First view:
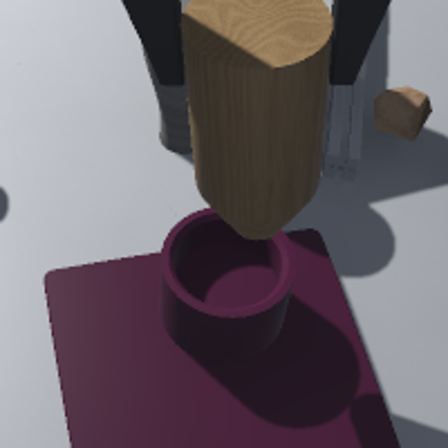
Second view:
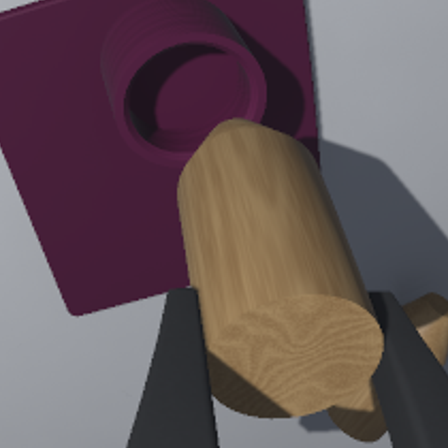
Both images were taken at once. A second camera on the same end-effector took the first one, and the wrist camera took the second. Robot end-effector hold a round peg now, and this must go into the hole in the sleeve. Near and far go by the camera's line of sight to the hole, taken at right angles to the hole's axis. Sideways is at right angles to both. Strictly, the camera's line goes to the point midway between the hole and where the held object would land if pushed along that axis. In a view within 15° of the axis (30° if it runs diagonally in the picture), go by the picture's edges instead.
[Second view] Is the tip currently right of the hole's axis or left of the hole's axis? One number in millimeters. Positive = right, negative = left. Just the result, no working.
+4.6
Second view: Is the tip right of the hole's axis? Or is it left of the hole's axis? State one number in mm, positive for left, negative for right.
-4.6
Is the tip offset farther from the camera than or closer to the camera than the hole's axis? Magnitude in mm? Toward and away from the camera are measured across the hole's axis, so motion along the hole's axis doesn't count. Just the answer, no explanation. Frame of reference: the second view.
Farther, 2.5 mm
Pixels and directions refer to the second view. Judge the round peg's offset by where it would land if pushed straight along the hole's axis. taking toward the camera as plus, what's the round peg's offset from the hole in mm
-2.5 mm
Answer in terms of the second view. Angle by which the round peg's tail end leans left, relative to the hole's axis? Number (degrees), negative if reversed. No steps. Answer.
+6
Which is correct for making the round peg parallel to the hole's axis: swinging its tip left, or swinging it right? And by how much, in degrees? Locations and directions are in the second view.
Left, 6 degrees
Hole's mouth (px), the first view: x=228, y=259
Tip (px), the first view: x=257, y=219
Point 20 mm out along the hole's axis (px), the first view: x=236, y=206
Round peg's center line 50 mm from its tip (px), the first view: x=256, y=46
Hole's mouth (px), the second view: x=191, y=103
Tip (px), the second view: x=236, y=144
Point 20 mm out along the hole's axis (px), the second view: x=215, y=155
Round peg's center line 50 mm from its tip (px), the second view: x=286, y=331
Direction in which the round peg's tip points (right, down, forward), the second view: [0.00, -0.73, 0.68]
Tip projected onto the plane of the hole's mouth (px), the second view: x=215, y=103
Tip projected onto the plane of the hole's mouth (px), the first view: x=250, y=260
